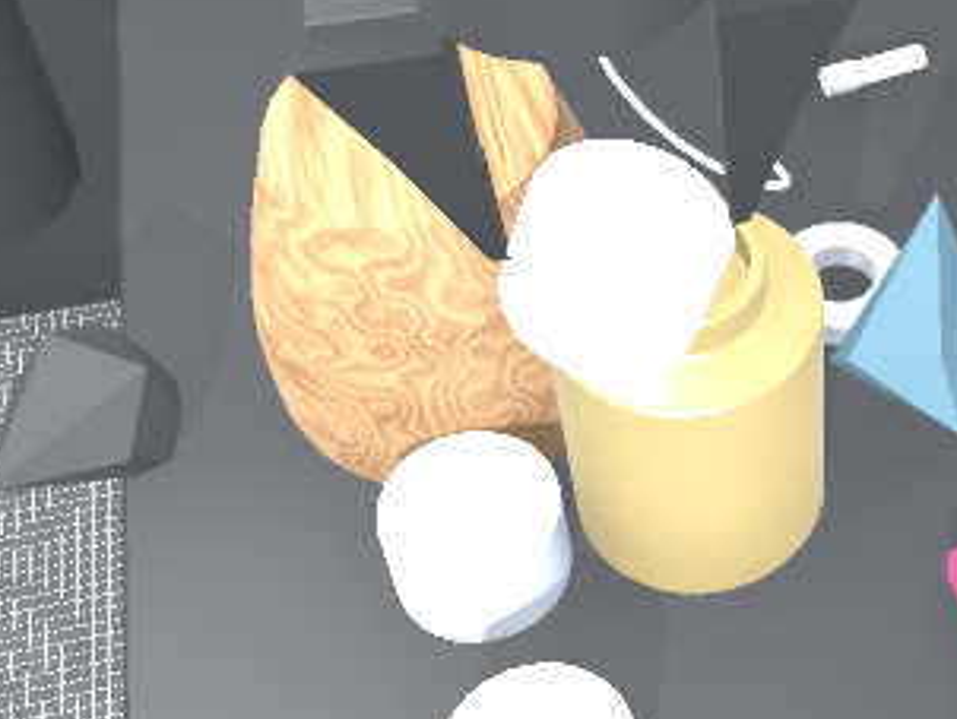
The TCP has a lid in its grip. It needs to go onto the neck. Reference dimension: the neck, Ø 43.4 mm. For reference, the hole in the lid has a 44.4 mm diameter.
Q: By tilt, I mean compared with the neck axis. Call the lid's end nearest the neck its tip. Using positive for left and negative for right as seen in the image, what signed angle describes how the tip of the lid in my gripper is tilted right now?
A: 19.0°
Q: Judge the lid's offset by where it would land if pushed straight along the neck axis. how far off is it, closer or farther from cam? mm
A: closer, 17 mm
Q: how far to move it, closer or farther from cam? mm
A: farther, 17 mm
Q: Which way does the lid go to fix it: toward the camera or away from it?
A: Away from the camera, 17 mm.
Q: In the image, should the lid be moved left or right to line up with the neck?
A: Right
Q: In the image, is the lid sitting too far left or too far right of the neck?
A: Left
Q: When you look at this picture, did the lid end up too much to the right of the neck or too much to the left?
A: left
